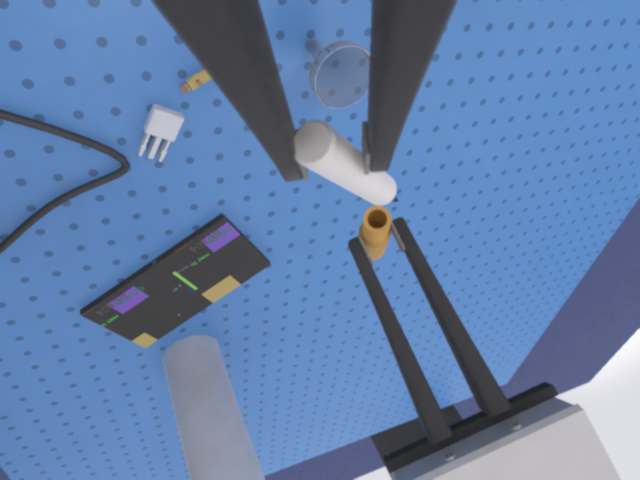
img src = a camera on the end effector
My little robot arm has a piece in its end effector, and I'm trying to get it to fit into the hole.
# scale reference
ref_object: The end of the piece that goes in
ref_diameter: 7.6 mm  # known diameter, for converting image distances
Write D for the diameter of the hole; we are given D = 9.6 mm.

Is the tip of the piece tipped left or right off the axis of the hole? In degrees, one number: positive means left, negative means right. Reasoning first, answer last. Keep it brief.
Tip at [396, 200]
50 mm back along its center line: [364, 178]
If it were straight, that would be at [408, 162]
The difference has a component of 44.3 px left
At about 2.84 px/mm, that's 44.3 / 2.84 = 15.6 mm
Its back end leans asin(15.6 / 50) = 18° that way, so its tip points right
Answer: -18
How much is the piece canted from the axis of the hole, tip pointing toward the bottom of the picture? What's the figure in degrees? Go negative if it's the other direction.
-5
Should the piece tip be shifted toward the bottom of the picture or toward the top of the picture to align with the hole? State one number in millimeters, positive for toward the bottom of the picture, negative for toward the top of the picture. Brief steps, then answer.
Tip at [396, 200], hole at [377, 219]
Gap along the axis ≈ 15.7 mm
Pushed straight in, it lands at [394, 209]
Its miss has a component of 9.7 px toward the top of the picture
Scale that way ≈ 1.99 px/mm
Offset = 9.7 / 1.99 = 4.9 mm
Answer: +4.9
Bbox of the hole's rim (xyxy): [367, 209, 387, 228]
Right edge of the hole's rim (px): [387, 218]
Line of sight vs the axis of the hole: 13 degrees
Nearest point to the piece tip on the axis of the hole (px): [378, 211]
